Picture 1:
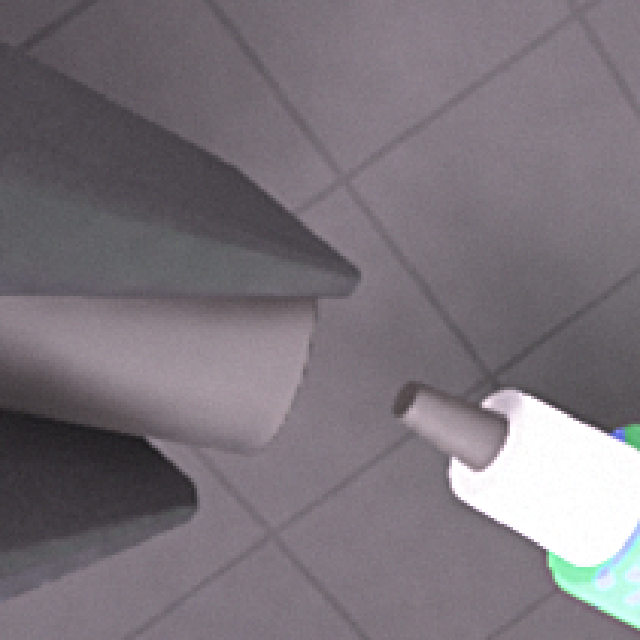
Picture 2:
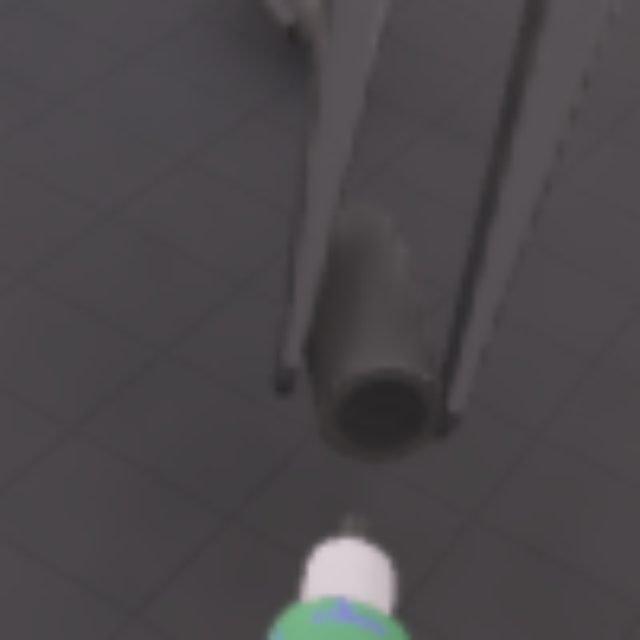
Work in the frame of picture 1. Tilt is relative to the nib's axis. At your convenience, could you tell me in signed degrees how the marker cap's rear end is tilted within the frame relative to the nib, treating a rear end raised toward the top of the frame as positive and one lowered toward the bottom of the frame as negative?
-14°
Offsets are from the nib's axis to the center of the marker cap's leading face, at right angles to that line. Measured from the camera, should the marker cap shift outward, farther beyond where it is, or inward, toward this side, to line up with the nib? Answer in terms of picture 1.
Outward
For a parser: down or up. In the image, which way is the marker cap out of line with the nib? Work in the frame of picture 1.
down
